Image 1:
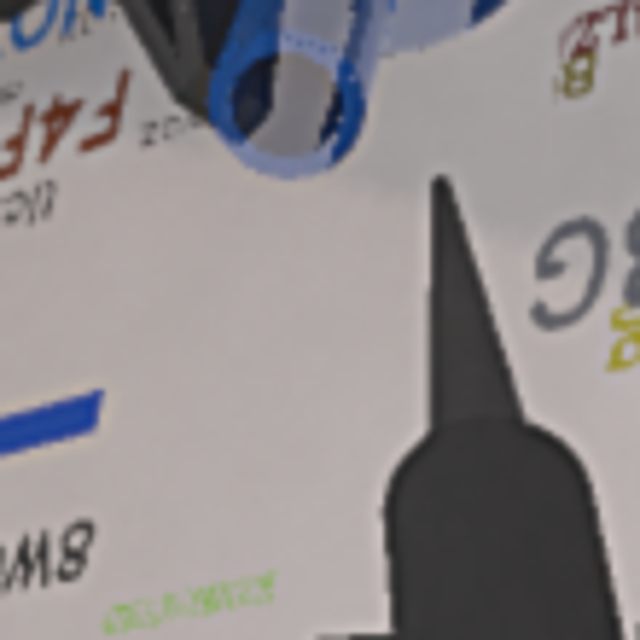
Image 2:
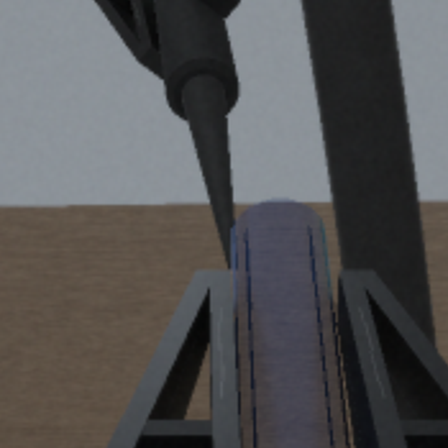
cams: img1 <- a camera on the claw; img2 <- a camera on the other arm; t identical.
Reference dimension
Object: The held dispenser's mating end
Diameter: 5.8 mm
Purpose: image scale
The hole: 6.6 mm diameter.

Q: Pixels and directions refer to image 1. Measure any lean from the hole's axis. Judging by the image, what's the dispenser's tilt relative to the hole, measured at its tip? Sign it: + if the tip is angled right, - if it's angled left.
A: -7°
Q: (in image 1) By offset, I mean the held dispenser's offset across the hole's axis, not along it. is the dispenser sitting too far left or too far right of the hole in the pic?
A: too far right
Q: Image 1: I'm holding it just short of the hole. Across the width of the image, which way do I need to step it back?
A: To the left.
